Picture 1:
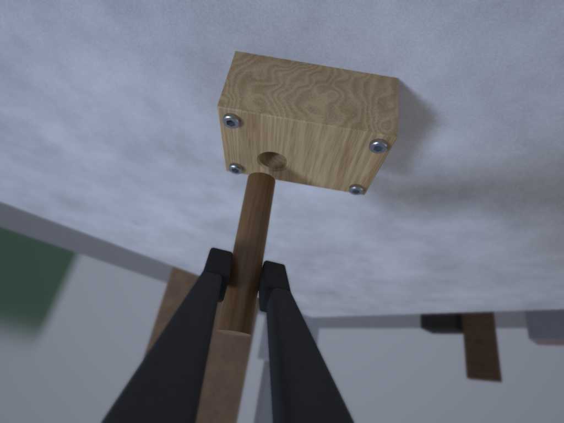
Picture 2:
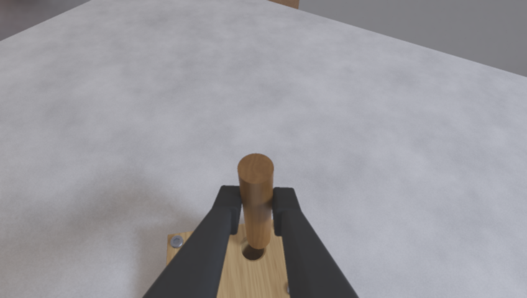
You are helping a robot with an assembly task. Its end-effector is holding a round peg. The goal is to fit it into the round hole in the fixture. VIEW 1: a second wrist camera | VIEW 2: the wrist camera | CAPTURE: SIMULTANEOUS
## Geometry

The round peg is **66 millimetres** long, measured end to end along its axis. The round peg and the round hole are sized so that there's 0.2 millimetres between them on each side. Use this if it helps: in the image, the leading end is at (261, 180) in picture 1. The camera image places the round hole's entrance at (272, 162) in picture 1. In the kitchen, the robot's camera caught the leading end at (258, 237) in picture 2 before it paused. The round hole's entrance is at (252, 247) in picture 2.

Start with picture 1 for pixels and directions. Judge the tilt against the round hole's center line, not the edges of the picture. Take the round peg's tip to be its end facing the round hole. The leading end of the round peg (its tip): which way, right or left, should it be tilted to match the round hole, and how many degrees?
Right, 2°

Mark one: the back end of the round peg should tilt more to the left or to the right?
left

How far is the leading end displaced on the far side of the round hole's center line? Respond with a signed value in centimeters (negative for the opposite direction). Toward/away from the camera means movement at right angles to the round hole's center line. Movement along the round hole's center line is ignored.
0.25

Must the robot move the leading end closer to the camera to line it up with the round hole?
Yes

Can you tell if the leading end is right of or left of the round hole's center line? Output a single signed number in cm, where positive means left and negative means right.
0.32

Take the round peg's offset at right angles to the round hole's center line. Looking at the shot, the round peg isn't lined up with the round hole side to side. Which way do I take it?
Right
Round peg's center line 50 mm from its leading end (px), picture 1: (241, 290)
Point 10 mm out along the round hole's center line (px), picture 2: (252, 241)
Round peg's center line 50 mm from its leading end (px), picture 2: (256, 190)
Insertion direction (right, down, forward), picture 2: [-0.04, 0.61, 0.79]
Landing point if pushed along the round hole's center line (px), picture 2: (258, 242)
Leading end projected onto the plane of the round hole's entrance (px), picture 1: (265, 163)

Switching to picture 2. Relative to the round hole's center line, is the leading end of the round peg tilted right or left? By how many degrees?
Right, 2°

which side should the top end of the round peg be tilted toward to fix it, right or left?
right
